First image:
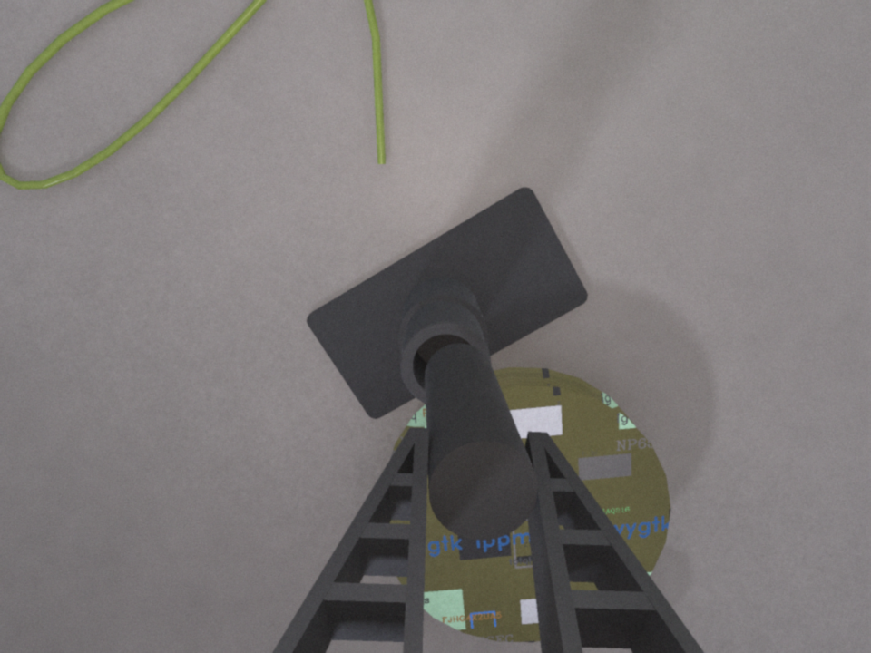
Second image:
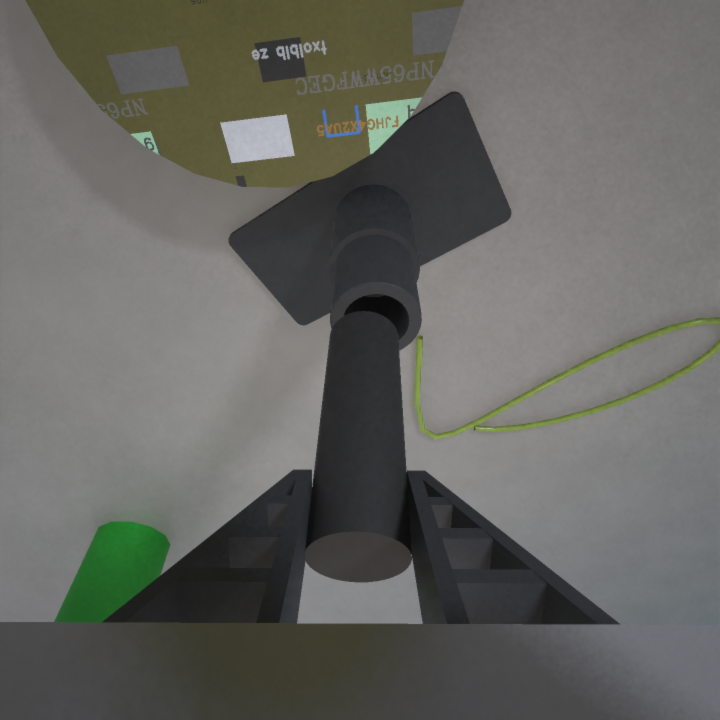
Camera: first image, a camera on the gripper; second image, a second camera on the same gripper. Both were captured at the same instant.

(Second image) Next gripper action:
Move the grasped peg 3.4 mm right. Then guide it straight in.
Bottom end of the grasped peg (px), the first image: [458, 376]
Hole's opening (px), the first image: [445, 366]
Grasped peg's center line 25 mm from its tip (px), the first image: [466, 411]
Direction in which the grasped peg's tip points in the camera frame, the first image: [-0.03, -0.24, 0.97]
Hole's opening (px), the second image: [375, 322]
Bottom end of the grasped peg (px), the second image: [364, 339]
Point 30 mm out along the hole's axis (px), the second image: [378, 397]
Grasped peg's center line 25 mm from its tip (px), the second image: [362, 406]
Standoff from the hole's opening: 8.1 mm
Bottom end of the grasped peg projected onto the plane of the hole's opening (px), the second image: [364, 321]
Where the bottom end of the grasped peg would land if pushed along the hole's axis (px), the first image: [457, 366]

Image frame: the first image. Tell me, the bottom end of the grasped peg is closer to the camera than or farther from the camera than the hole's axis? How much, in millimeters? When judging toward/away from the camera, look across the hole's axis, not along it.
0.7 mm farther

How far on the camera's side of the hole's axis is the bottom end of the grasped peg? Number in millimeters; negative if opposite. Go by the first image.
-0.7
